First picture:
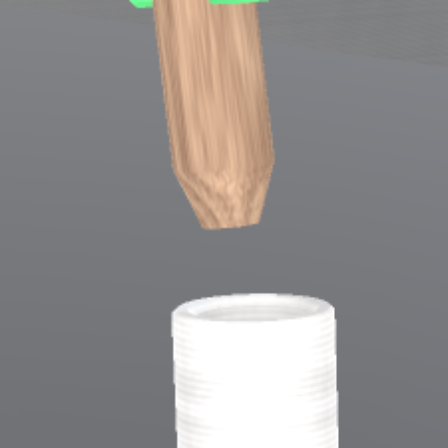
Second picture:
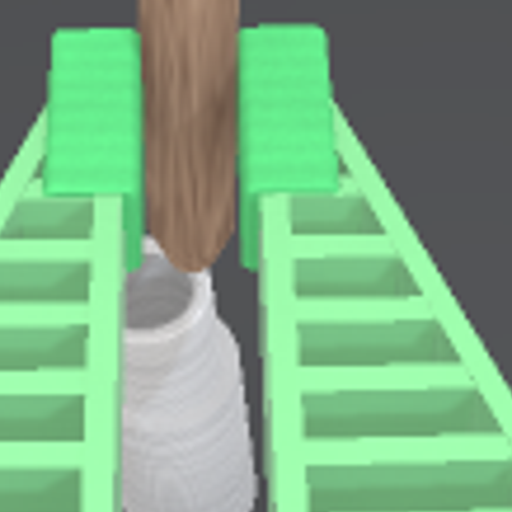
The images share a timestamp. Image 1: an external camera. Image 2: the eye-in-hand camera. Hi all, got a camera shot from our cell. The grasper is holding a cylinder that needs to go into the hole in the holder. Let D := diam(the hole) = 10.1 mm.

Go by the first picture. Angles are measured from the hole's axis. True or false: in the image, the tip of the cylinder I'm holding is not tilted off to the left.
True

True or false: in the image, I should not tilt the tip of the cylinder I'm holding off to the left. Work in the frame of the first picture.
False

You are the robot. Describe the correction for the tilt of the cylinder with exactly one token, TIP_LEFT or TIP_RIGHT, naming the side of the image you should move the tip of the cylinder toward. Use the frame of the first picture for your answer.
TIP_LEFT

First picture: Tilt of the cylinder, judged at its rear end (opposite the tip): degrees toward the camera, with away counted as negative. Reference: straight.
-3.4°

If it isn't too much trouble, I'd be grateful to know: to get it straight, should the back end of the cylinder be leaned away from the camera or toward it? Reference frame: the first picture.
Toward

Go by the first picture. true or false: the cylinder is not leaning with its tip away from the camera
true

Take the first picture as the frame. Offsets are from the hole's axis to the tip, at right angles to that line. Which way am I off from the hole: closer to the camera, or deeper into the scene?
Deeper into the scene.

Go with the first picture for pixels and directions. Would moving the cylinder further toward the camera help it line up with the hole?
Yes

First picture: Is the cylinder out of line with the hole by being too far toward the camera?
No

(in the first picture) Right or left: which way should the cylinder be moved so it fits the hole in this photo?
right
